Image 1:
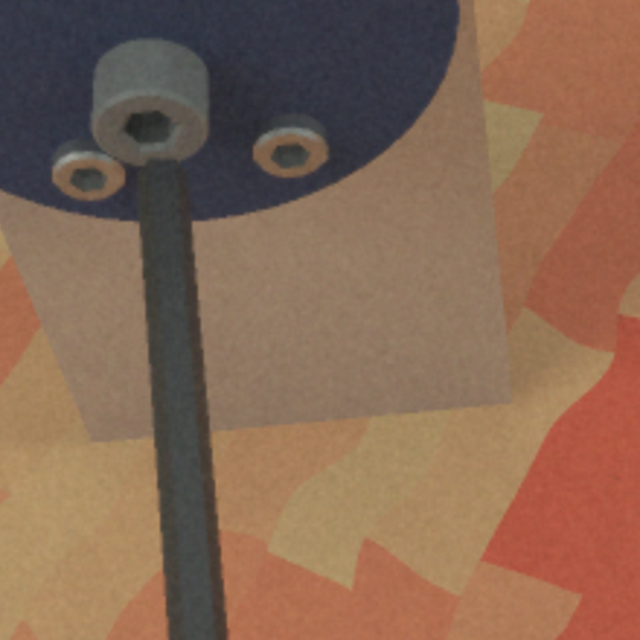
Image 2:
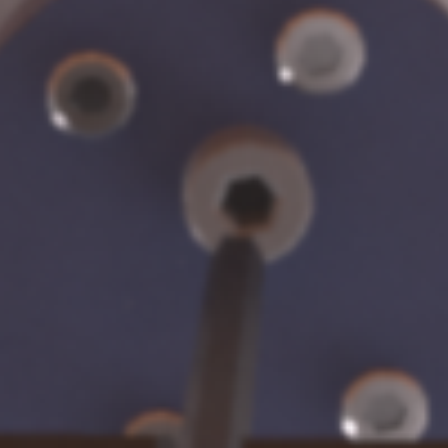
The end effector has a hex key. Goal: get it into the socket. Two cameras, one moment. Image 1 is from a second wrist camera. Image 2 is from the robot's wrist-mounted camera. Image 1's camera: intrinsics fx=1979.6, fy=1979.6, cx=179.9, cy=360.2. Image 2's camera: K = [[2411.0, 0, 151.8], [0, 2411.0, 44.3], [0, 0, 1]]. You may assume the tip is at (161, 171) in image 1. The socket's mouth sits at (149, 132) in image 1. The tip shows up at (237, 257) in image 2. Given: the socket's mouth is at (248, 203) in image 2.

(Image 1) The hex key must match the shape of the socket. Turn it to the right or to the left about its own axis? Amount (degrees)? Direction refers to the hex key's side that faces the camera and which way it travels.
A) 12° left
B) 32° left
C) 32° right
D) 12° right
A

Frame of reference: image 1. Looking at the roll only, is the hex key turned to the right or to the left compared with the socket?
right

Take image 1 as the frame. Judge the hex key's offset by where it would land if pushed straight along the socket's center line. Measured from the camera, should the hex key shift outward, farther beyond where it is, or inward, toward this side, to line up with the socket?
Outward

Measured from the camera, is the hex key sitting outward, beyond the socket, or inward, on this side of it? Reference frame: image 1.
Inward

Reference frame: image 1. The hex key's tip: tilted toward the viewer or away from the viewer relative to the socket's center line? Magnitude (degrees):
away, 1°

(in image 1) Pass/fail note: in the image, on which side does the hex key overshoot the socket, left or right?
Right

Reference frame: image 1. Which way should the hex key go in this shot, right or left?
It should go left.

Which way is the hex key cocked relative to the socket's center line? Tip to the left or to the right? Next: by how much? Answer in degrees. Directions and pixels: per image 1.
left, 4°

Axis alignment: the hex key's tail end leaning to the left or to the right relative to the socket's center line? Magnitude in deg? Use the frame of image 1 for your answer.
right, 4°
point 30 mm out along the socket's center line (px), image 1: (142, 438)
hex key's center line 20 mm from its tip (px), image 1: (177, 375)
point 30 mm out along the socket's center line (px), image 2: (270, 311)
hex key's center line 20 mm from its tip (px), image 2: (227, 337)
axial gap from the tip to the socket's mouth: 6.3 mm
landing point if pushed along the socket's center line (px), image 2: (234, 236)
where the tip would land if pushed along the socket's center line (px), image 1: (162, 111)
